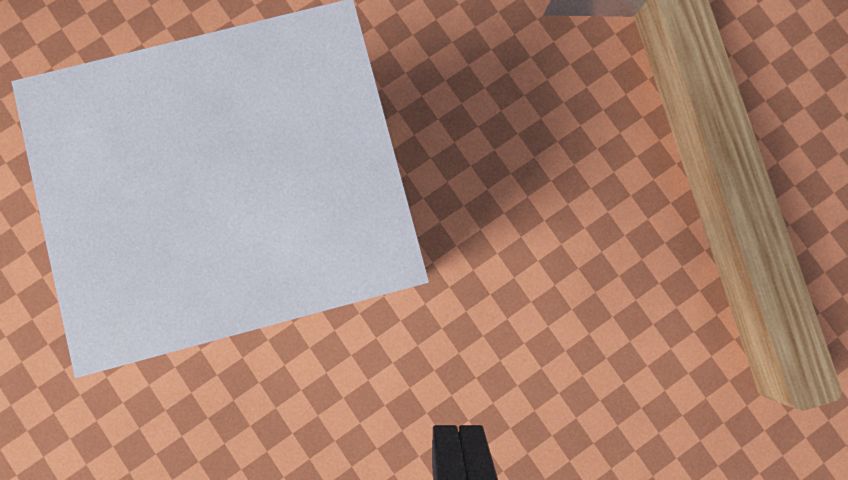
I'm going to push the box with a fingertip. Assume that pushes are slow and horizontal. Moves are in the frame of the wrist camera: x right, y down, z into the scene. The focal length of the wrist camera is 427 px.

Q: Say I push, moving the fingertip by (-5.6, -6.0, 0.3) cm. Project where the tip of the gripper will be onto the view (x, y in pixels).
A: (281, 251)

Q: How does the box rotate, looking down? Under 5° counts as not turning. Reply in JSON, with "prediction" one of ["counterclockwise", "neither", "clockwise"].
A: {"prediction": "neither"}
